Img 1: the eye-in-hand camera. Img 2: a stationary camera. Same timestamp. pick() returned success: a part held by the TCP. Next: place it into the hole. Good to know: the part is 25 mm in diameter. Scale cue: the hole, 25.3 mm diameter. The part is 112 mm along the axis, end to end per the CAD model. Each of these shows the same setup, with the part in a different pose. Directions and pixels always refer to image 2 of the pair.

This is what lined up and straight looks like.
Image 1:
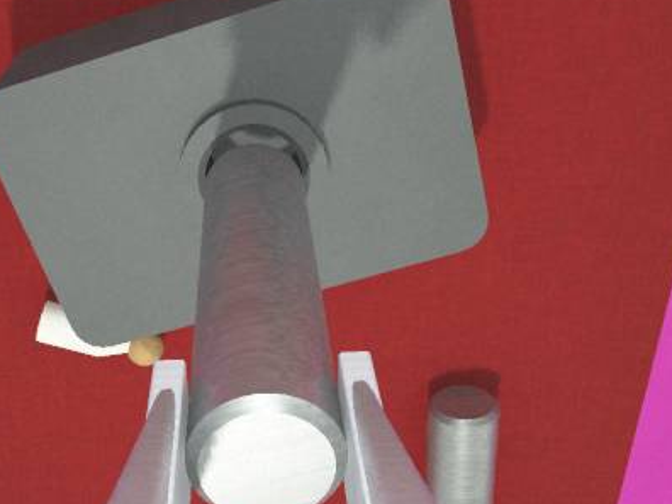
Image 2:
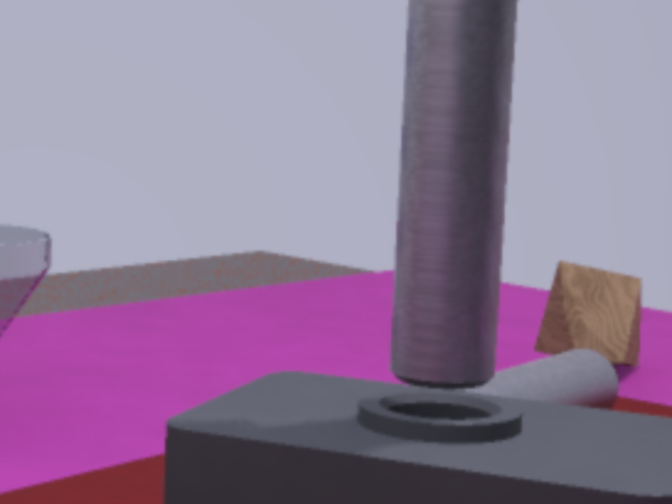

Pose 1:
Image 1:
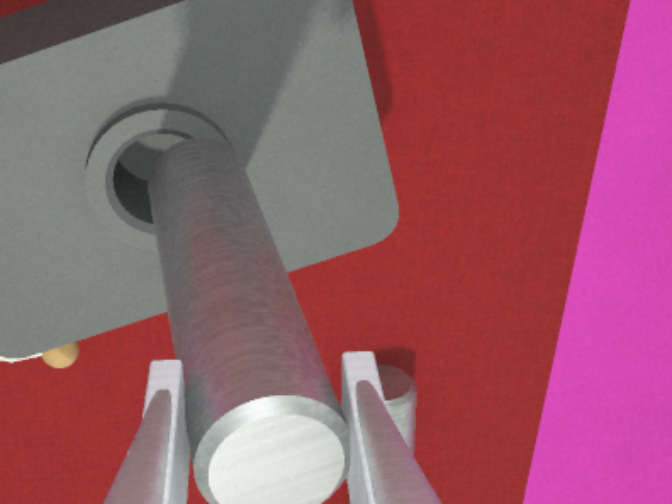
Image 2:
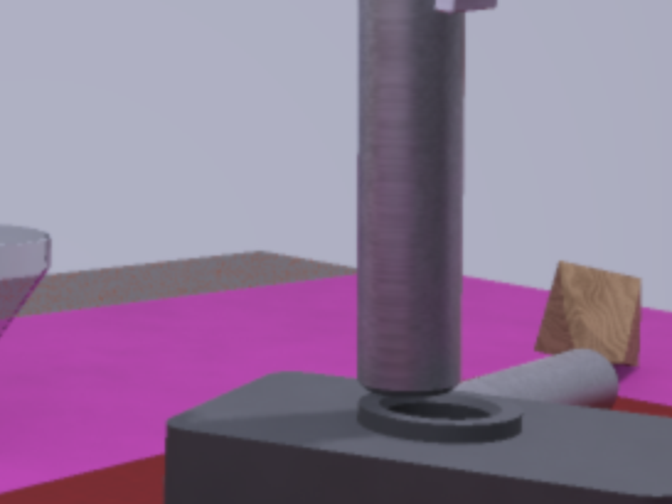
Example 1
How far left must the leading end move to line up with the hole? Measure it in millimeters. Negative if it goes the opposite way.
-7.7

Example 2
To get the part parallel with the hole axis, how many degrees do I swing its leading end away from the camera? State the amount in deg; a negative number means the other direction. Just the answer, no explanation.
-0.6

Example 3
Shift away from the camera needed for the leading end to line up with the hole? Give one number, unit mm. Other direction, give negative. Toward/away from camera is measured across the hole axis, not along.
-3.9
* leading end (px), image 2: x=408, y=388
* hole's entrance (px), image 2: x=439, y=405
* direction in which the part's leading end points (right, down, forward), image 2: [0.03, 0.98, 0.18]

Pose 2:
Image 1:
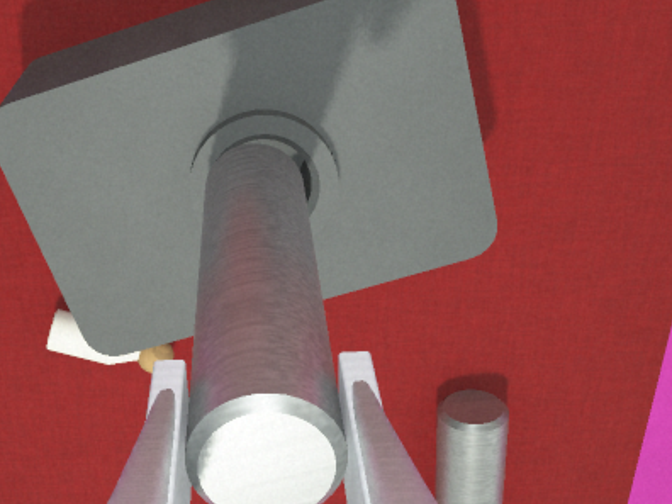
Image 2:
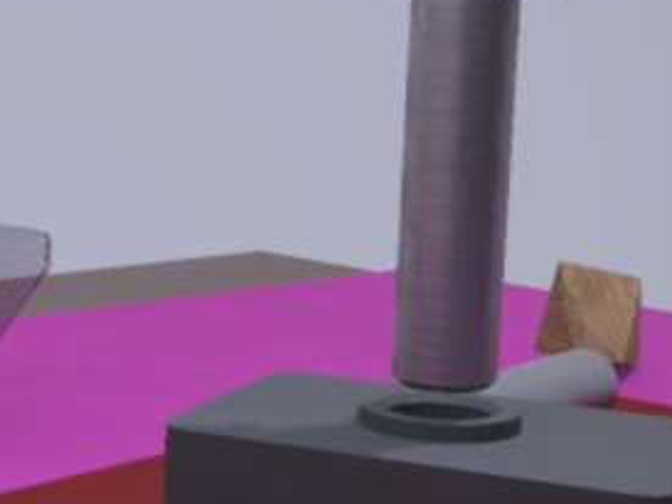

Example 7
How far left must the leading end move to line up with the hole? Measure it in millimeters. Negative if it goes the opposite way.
0.6

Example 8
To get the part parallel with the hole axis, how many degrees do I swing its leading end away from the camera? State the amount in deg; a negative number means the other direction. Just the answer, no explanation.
0.0

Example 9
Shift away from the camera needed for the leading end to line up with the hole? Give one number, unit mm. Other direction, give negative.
3.7
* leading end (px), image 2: x=443, y=383
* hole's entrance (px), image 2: x=439, y=405
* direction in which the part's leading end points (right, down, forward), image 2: [-0.02, 0.98, 0.18]

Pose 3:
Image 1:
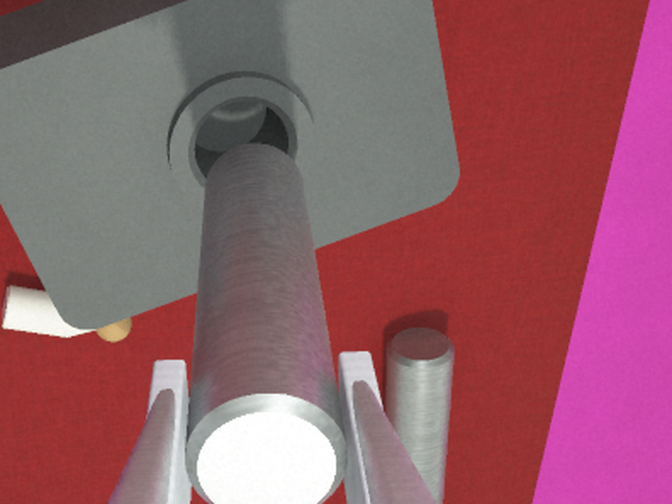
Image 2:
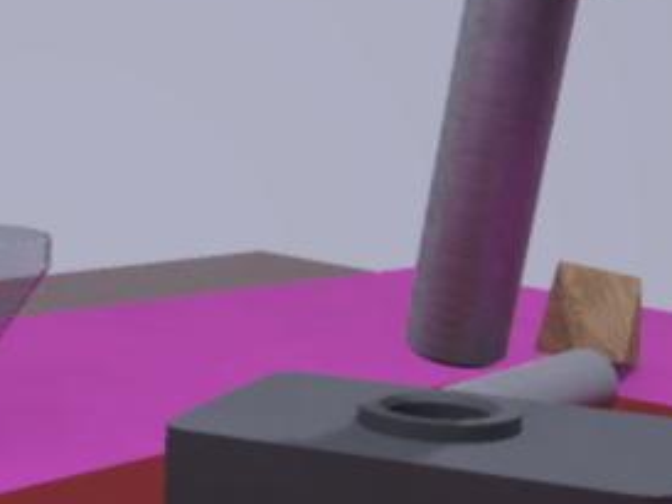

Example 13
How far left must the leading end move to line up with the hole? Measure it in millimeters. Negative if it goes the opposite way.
2.4

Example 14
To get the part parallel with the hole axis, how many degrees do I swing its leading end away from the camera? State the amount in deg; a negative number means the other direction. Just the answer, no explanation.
-9.3

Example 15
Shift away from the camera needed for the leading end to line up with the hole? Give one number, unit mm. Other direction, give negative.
-4.1
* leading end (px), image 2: x=453, y=352
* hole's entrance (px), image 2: x=439, y=405
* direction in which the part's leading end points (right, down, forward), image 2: [-0.11, 0.93, 0.35]
